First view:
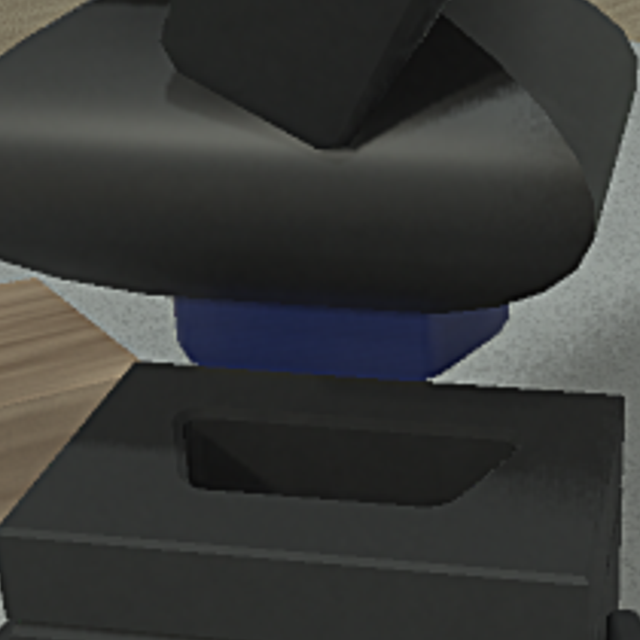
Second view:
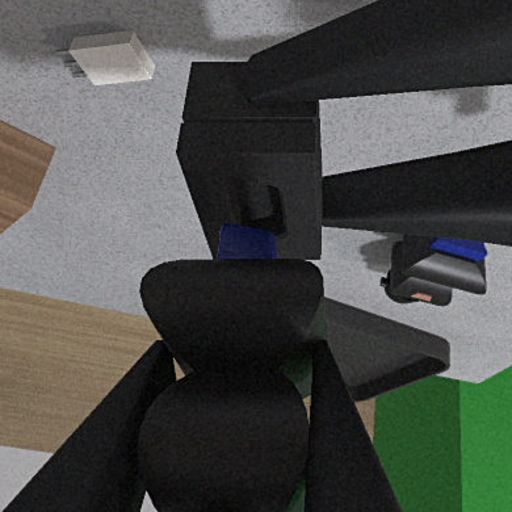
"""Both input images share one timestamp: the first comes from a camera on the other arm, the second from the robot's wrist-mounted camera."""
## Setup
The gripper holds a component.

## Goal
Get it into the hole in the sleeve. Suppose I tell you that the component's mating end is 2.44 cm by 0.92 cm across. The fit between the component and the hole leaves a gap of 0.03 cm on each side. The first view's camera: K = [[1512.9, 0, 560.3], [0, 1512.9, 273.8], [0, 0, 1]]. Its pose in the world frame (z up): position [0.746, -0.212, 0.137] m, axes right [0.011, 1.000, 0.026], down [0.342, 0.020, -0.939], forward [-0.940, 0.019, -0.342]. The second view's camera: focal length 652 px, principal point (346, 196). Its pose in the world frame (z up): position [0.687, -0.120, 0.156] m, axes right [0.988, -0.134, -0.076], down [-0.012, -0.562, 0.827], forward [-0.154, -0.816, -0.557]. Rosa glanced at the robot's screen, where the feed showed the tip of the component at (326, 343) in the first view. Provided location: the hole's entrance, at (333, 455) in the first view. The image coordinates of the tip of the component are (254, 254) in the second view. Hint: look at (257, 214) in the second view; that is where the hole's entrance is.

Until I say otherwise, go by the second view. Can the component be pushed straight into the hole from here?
Yes. It's lined up and straight, so slide it straight in.
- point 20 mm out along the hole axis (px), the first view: (316, 194)
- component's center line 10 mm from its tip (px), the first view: (317, 209)
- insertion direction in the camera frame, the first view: [-0.01, 0.91, 0.42]
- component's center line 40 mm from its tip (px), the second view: (235, 476)
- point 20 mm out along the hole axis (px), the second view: (249, 307)
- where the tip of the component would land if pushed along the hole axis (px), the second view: (257, 214)
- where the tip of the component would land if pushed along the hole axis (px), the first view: (333, 455)
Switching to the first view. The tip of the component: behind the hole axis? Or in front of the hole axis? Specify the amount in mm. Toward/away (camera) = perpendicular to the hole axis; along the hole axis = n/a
0 mm
